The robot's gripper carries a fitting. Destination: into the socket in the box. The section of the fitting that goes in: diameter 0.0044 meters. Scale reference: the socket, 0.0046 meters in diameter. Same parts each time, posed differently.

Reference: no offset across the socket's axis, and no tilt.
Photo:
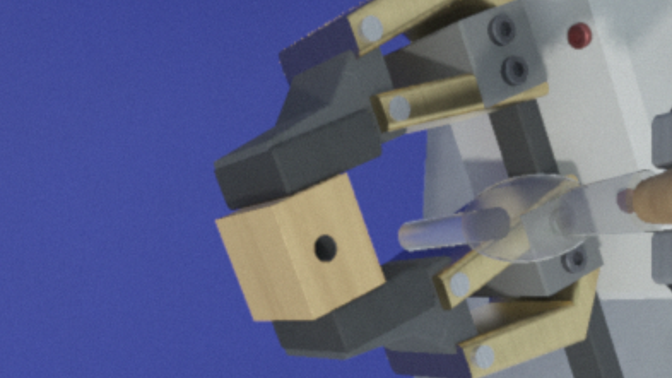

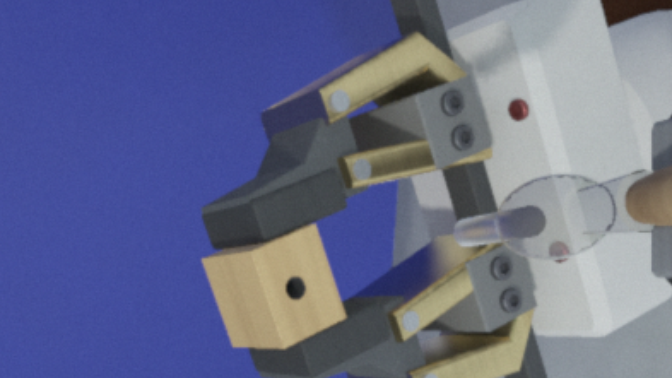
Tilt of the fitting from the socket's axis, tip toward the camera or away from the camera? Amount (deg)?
16° away
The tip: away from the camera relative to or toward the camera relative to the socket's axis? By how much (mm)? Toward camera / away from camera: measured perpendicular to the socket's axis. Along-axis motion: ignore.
0.9 mm away
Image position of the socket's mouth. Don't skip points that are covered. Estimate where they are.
(295, 288)

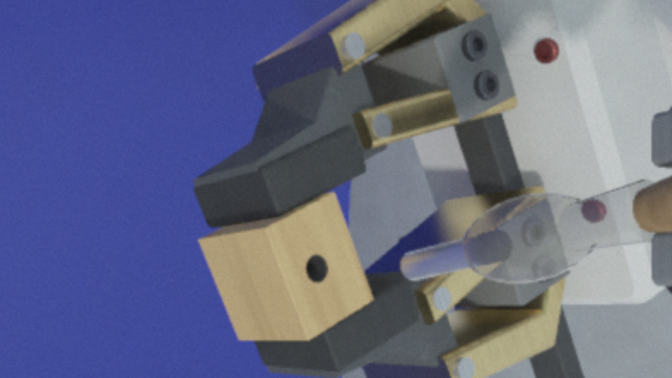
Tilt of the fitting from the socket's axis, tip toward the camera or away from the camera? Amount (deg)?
6° away
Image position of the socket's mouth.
(316, 268)

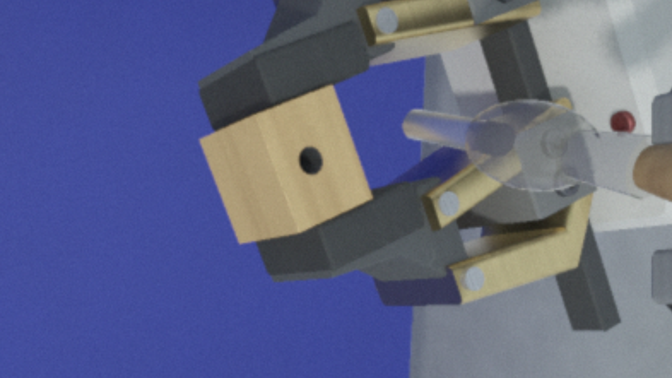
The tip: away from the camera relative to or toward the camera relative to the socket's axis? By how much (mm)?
3.9 mm away
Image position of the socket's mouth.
(310, 160)

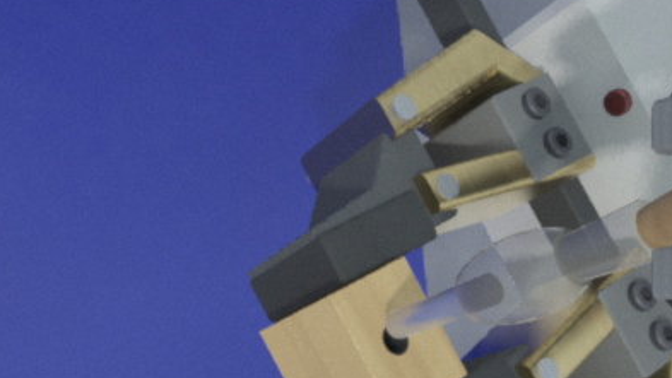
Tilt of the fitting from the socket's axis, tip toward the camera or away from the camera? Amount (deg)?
5° toward
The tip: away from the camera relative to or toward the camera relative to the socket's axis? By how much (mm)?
1.6 mm toward
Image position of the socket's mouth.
(395, 339)

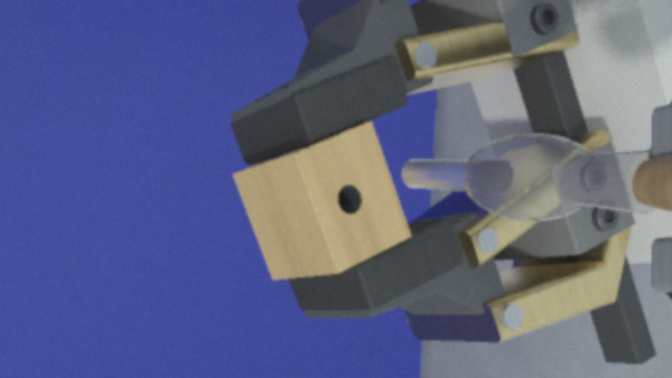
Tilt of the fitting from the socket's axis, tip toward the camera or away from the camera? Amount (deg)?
3° away
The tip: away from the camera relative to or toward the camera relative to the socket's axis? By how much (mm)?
0.8 mm away
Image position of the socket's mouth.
(349, 199)

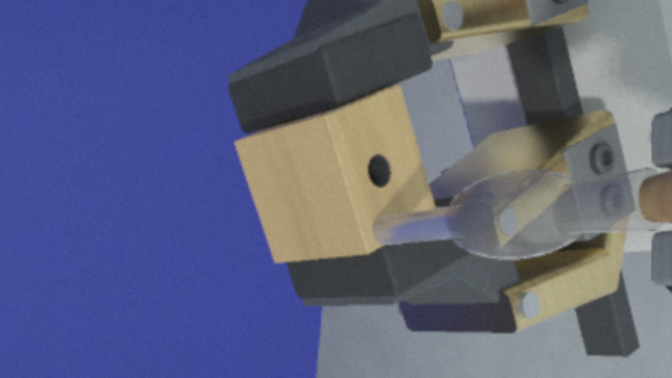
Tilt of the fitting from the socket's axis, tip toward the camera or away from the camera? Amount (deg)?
1° away
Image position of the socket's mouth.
(379, 170)

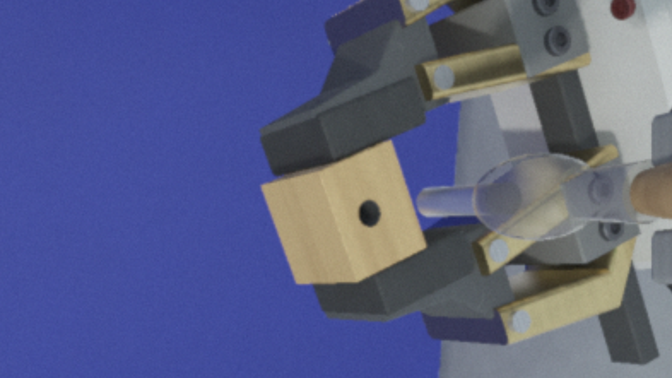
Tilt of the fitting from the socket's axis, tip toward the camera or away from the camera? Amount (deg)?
4° away
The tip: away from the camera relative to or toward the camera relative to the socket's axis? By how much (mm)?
6.1 mm toward
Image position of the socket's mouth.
(369, 213)
